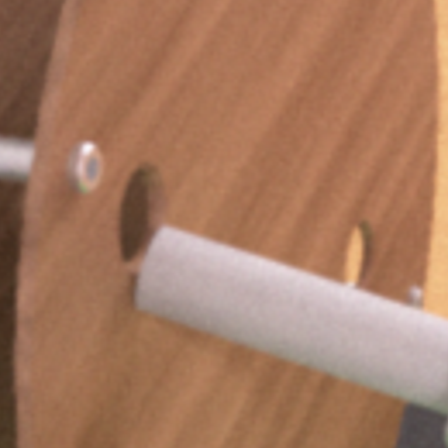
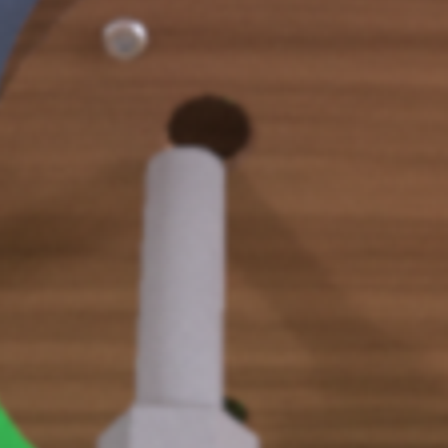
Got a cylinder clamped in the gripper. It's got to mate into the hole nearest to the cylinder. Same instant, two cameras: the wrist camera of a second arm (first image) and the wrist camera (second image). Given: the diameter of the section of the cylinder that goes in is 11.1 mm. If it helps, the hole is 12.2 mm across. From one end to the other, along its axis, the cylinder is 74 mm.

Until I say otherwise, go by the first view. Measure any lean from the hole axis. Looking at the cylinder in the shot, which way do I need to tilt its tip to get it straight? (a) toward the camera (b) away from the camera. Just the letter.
b
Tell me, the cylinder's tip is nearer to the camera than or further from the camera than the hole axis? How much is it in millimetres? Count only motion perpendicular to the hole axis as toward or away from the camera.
Further, 1 mm
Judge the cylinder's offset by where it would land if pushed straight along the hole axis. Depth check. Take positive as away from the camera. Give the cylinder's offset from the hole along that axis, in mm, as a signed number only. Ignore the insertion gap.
+1
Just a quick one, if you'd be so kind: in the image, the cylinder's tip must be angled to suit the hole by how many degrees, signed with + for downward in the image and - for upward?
+11°
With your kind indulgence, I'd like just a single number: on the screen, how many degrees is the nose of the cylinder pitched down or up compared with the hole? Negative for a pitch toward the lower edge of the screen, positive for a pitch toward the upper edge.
+11°
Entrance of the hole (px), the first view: x=143, y=218
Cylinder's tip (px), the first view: x=152, y=267
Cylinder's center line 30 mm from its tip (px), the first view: x=376, y=343
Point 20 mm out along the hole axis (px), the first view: x=291, y=236
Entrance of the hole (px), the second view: x=208, y=136
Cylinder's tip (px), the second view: x=185, y=172
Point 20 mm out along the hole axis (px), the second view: x=205, y=220
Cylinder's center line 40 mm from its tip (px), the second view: x=178, y=419
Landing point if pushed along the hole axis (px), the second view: x=185, y=165
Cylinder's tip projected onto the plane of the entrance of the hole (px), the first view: x=141, y=266
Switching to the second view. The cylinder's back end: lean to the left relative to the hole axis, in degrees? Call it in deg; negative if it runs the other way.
-1
